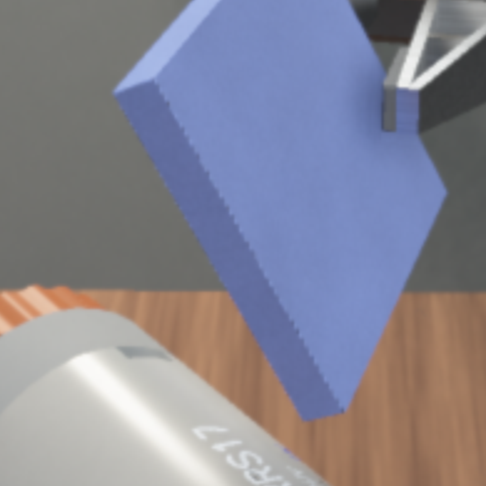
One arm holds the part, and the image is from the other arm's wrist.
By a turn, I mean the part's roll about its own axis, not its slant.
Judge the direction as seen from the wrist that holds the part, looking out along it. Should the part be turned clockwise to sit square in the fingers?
No

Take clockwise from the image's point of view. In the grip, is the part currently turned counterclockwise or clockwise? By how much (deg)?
Counterclockwise, 27.2°

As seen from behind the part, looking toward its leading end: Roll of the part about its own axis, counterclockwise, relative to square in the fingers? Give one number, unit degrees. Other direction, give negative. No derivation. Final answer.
-27.2

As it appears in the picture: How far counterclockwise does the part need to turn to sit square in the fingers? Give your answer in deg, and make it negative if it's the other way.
-27.2
